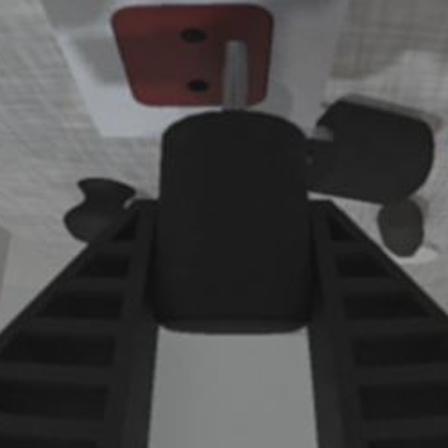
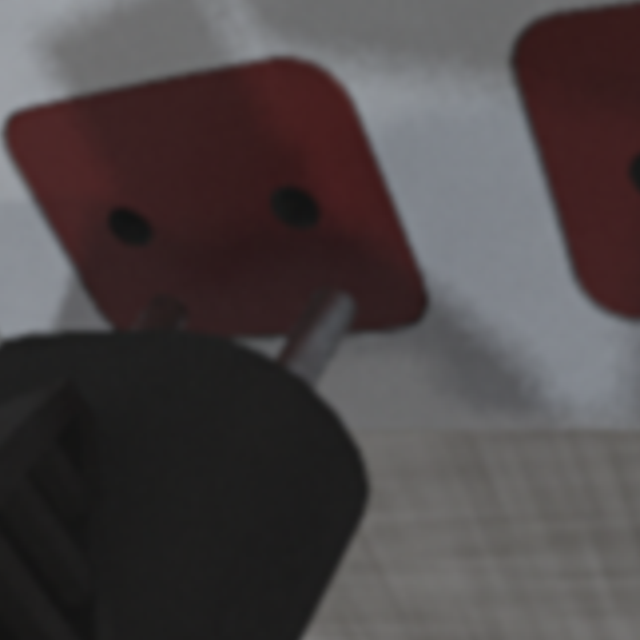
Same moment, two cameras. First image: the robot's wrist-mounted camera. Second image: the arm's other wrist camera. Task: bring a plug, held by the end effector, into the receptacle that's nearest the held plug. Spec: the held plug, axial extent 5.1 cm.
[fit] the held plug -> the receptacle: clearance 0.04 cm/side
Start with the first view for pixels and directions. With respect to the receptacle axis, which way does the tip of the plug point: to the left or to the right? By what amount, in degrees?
right, 0.3°
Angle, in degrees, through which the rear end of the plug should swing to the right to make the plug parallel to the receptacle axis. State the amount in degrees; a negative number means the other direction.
0.3
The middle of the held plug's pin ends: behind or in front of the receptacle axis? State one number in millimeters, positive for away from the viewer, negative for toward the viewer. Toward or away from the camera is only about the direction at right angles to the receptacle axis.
-3.0
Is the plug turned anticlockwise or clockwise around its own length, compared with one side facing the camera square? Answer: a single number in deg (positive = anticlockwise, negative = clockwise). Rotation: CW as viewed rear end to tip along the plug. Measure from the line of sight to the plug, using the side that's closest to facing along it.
0.1
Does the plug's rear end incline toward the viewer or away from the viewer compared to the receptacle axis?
away
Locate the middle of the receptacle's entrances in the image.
(195, 62)
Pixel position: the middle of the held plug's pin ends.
(234, 69)
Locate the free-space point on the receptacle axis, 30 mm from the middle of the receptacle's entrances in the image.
(191, 196)
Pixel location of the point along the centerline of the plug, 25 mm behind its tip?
(233, 186)
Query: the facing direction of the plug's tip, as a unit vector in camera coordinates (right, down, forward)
[0.01, -0.96, 0.30]
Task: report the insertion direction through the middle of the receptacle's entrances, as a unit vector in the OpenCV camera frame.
[0.00, -0.94, 0.35]
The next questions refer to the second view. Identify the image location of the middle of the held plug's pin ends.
(250, 304)
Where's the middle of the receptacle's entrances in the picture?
(209, 217)
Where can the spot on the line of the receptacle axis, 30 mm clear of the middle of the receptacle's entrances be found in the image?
(71, 437)
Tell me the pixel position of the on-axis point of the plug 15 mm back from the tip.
(182, 410)
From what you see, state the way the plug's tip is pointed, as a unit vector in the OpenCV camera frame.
[0.49, -0.72, 0.49]
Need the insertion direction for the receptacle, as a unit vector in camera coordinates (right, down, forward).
[0.44, -0.73, 0.52]
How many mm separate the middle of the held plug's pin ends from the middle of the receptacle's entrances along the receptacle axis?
3.6 mm
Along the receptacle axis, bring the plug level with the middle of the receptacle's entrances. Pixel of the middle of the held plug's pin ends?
(263, 280)
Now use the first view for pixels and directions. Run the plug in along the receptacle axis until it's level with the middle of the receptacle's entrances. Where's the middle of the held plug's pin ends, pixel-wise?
(234, 55)
